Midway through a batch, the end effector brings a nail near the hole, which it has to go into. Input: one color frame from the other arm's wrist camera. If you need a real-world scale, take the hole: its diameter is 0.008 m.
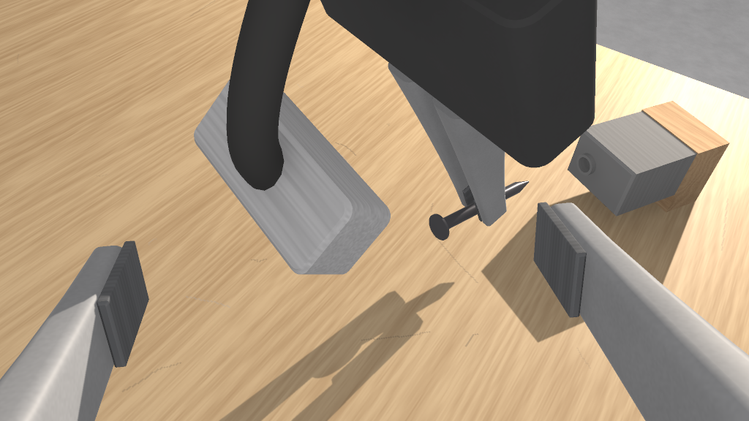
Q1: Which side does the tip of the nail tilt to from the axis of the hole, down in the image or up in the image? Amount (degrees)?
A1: up, 7°
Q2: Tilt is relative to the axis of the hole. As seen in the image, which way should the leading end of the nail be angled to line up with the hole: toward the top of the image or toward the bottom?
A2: bottom
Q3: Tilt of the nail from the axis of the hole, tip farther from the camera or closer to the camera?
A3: farther
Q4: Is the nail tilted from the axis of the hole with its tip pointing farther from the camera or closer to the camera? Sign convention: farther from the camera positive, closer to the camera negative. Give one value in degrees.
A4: 6
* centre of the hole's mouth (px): (584, 164)
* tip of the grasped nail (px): (528, 181)
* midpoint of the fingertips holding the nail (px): (484, 208)
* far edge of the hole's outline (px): (578, 166)
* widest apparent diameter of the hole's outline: 16 px
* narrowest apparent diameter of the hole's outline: 11 px
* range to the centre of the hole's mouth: 34.9 cm
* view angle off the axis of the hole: 49°
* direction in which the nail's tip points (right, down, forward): [0.79, -0.36, 0.50]
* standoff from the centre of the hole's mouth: 36.0 mm
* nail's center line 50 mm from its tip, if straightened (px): (441, 209)
